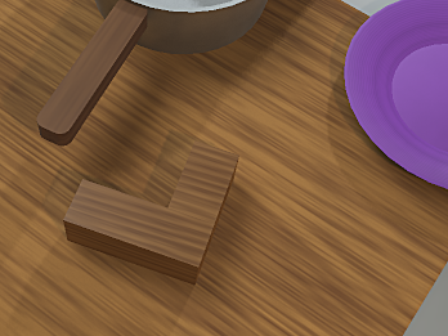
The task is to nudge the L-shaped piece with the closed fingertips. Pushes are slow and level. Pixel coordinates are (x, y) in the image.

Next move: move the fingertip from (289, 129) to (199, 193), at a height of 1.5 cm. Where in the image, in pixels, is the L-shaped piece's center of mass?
(163, 217)

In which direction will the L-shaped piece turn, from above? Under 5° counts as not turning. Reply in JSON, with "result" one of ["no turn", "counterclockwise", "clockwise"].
{"result": "no turn"}
